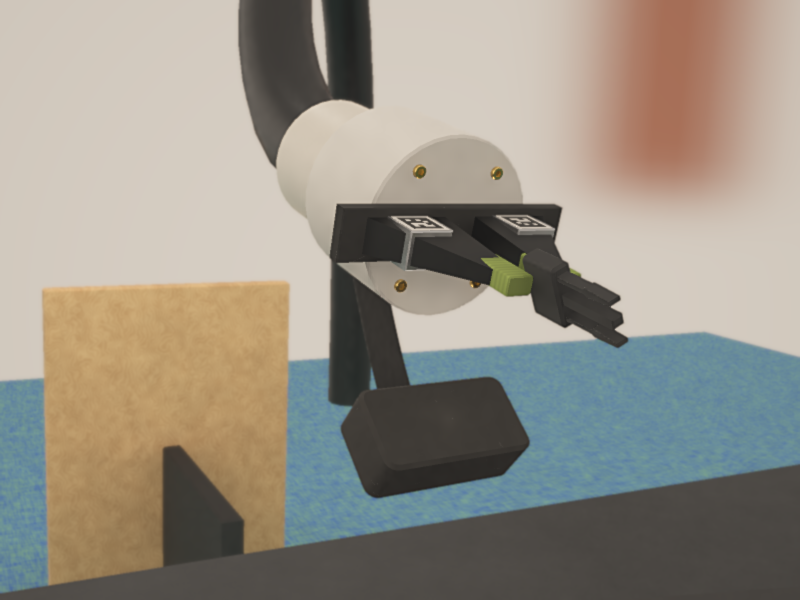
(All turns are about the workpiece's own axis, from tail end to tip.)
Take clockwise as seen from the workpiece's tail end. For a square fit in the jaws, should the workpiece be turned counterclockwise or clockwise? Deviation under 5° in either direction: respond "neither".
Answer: Counterclockwise
